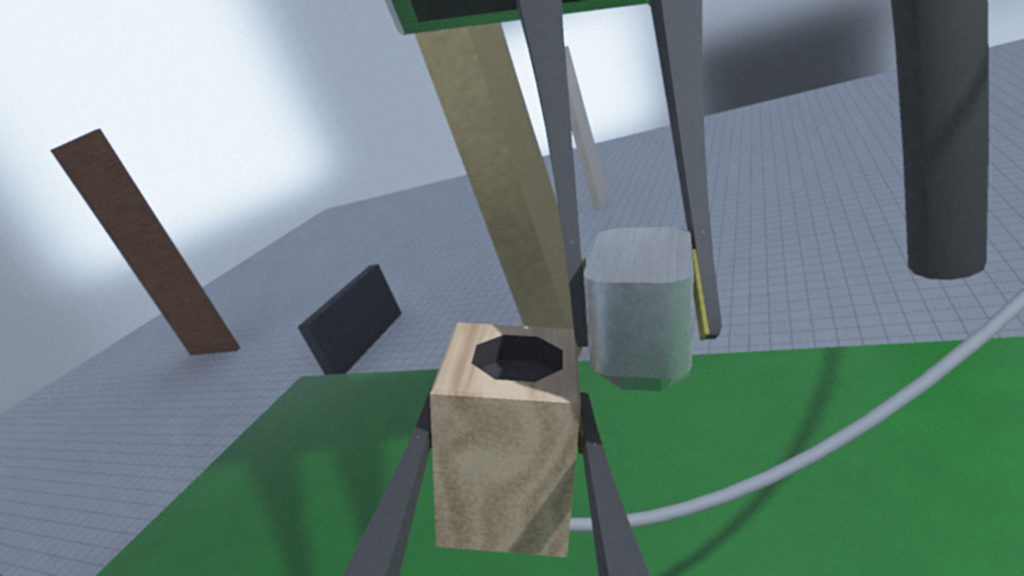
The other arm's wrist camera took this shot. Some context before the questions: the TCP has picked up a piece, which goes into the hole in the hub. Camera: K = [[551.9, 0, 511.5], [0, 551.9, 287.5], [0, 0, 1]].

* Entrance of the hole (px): [518, 356]
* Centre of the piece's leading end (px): [642, 366]
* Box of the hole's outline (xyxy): [471, 334, 563, 381]
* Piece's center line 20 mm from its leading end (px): [641, 293]
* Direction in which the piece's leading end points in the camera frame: [0.11, 0.91, 0.39]
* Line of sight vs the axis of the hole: 60°
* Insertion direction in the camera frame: [-0.03, 0.92, 0.40]
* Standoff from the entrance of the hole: 2.9 mm
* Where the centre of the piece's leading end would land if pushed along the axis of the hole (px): [641, 376]
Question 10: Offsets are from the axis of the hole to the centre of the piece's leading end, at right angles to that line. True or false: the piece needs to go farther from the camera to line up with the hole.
True
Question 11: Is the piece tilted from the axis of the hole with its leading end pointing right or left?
Right
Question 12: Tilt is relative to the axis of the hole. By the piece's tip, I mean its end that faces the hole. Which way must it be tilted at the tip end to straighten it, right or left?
left
